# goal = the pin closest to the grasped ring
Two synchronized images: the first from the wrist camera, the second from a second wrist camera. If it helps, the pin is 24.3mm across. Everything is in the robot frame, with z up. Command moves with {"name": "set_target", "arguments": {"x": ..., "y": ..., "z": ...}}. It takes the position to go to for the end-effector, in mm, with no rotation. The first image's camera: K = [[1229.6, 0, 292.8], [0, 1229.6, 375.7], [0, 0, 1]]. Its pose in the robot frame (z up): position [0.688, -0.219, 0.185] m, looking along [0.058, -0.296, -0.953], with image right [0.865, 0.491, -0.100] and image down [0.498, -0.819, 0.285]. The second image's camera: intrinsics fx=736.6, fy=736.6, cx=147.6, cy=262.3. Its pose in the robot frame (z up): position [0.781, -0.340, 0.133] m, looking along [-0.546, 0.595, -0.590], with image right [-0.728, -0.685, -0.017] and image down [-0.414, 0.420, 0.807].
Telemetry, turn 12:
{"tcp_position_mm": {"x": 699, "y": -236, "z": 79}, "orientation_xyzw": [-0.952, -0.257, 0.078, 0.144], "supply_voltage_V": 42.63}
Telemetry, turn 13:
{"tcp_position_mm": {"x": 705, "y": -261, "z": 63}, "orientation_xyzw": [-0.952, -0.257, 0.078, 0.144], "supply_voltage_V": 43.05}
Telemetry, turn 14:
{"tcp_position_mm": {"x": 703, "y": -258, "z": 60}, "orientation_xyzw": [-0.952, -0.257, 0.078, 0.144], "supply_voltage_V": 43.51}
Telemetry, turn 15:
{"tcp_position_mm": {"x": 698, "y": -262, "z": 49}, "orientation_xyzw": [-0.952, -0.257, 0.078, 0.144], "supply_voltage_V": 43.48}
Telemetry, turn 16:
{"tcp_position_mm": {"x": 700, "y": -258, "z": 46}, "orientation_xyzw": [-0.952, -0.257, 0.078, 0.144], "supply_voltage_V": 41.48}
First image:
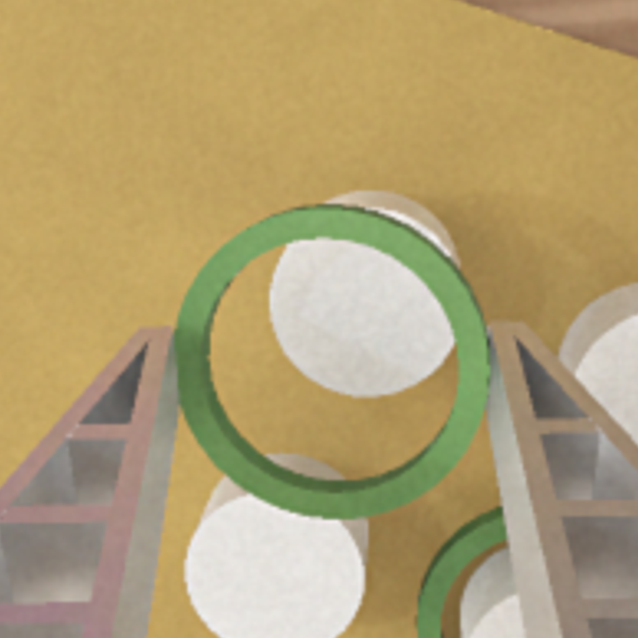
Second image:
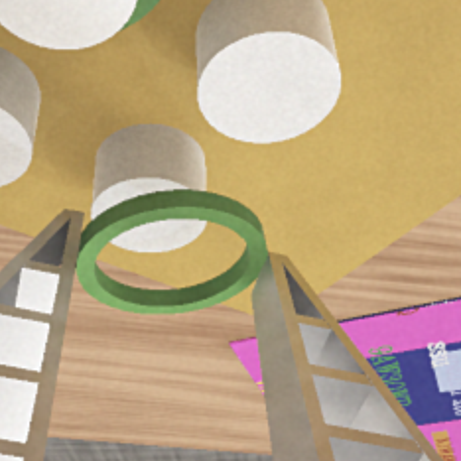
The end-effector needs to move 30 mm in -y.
{"name": "set_target", "arguments": {"x": 700, "y": -288, "z": 46}}
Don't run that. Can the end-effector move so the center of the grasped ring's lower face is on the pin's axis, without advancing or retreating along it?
{"name": "set_target", "arguments": {"x": 701, "y": -253, "z": 46}}
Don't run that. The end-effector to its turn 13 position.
{"name": "set_target", "arguments": {"x": 705, "y": -261, "z": 63}}
